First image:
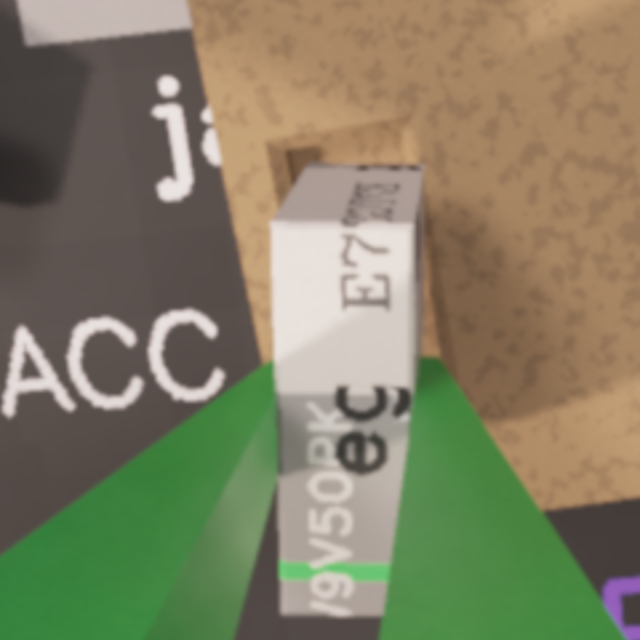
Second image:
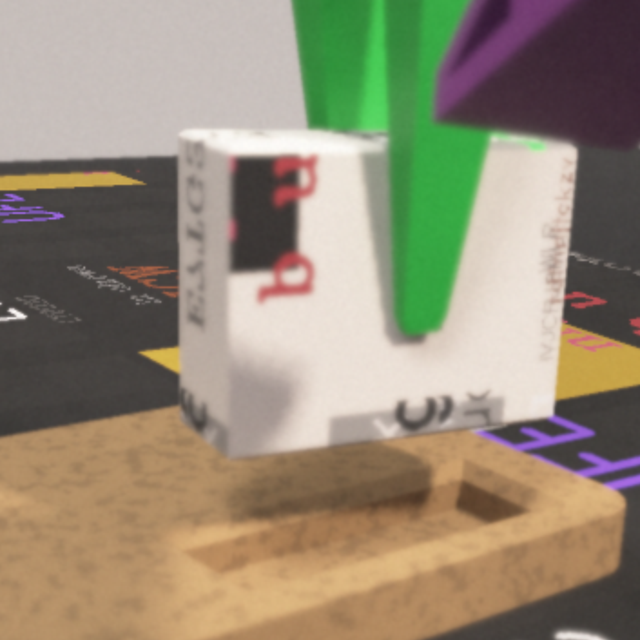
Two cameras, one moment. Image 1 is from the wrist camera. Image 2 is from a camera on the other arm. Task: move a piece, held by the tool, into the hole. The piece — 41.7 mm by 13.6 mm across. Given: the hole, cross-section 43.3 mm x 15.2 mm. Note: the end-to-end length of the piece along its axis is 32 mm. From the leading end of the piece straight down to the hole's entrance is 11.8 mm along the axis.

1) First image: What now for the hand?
Turn the piece 10.0° anticlockwise, as seen from its rear end. Then slide it straight in.
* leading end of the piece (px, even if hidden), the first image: [367, 331]
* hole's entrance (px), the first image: [371, 305]
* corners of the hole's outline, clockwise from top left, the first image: [282, 152], [400, 133], [455, 449], [344, 464]
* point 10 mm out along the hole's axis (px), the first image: [366, 327]
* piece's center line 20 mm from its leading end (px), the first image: [354, 387]
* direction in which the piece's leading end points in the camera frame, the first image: [0.04, -0.28, 0.96]
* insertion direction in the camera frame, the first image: [0.04, -0.28, 0.96]
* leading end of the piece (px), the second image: [372, 422]
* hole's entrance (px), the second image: [370, 517]
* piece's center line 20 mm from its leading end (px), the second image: [380, 251]
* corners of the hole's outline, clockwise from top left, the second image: [178, 535], [462, 465], [543, 500], [254, 582]
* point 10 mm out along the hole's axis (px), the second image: [373, 437]
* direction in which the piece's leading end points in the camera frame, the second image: [-0.06, 0.93, 0.35]
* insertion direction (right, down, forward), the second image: [-0.06, 0.93, 0.36]
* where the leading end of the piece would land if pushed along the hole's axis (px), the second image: [368, 516]
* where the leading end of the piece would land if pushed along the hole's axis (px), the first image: [374, 304]
